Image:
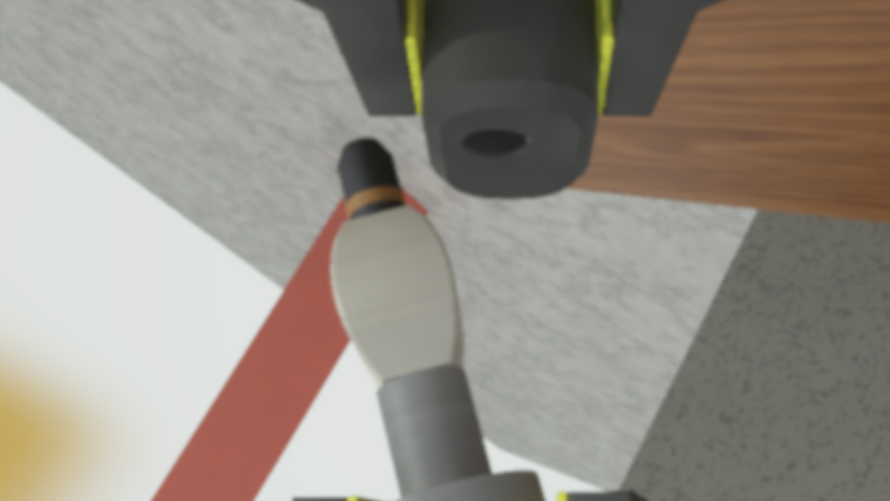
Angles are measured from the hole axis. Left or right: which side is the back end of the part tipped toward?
Right
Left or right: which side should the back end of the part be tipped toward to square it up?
Left
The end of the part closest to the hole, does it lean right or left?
It leans left.
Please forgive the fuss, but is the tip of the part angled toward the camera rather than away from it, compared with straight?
No
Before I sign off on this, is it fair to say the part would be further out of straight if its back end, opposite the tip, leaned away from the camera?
No
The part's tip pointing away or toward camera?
away
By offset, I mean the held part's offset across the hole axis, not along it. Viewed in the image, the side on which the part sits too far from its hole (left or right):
Left
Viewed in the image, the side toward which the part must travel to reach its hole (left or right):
Right
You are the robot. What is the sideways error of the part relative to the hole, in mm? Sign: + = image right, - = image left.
-14.6 mm
